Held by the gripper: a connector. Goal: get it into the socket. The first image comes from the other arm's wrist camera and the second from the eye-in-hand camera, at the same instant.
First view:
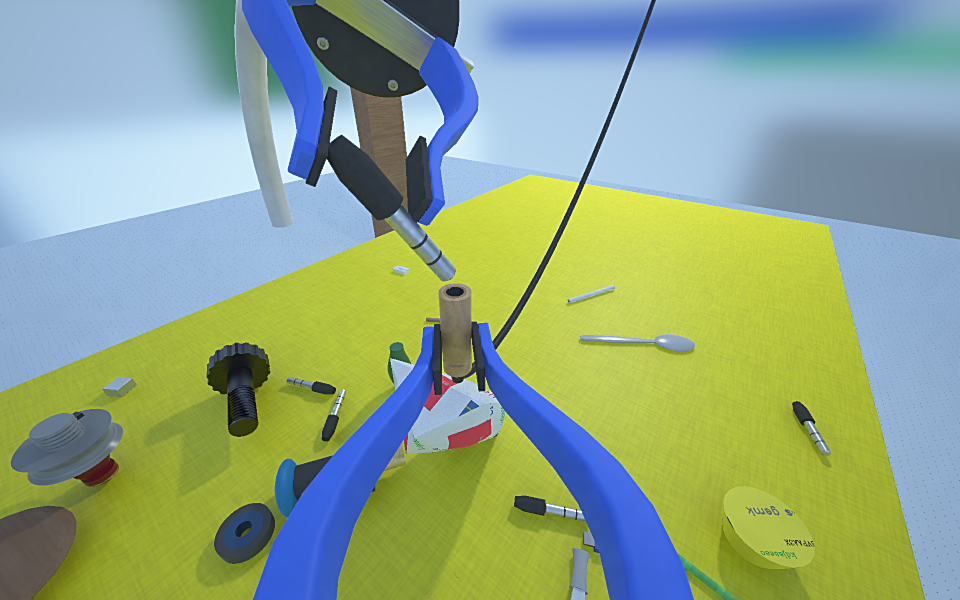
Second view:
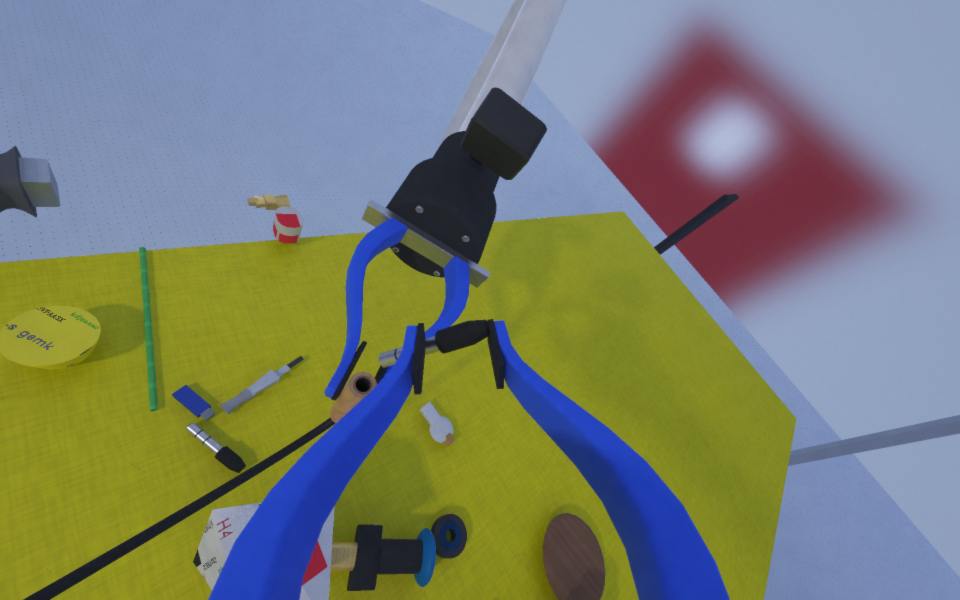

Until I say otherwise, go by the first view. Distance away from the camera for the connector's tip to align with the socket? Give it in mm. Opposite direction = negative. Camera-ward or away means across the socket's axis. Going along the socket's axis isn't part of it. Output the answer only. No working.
+8

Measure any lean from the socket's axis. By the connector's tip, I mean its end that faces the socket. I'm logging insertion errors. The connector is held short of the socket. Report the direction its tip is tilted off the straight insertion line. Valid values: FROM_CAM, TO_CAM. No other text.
FROM_CAM

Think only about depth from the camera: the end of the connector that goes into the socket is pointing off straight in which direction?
Away from the camera

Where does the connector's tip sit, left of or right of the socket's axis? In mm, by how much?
2 mm left
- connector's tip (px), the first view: [449, 275]
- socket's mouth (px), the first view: [454, 291]
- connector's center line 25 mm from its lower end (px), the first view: [401, 220]
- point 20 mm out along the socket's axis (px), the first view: [453, 241]
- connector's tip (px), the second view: [381, 360]
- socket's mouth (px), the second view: [363, 384]
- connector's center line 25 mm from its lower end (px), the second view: [430, 345]
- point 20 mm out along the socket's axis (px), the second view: [377, 366]
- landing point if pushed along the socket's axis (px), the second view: [373, 371]
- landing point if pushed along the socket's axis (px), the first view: [450, 304]
